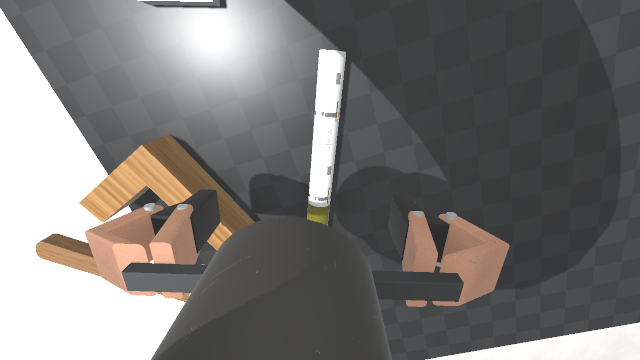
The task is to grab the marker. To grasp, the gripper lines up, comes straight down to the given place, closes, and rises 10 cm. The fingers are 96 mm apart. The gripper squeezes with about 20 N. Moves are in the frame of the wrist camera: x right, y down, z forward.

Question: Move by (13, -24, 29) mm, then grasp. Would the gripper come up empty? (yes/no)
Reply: yes

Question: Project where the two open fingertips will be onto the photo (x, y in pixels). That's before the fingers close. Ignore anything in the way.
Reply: (254, 166) and (398, 170)

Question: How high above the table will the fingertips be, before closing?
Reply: 15 mm

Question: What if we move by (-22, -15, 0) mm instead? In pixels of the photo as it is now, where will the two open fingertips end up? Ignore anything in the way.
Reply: (179, 179) and (350, 184)
